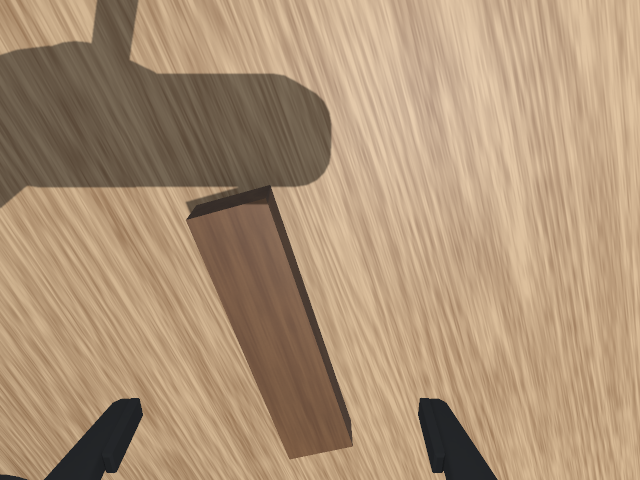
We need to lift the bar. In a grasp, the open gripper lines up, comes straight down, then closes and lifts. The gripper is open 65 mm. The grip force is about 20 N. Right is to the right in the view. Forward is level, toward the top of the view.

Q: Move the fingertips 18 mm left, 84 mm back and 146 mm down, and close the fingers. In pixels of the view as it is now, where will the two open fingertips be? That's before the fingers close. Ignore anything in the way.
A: (219, 333) and (329, 333)

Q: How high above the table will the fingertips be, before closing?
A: 9 mm

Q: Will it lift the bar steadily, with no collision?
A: Yes.

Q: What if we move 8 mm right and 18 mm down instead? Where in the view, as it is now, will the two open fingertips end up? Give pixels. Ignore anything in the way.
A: (196, 356) and (435, 355)

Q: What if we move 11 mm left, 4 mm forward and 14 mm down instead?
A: (114, 354) and (365, 353)

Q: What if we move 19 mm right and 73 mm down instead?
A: (260, 264) and (433, 264)

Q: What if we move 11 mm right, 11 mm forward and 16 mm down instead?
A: (200, 327) and (452, 327)

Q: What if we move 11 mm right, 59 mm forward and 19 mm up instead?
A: (112, 191) and (555, 190)

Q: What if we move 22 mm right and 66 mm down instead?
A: (265, 272) and (444, 272)

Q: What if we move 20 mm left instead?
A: (58, 405) and (333, 405)

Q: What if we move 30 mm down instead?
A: (178, 330) and (399, 330)
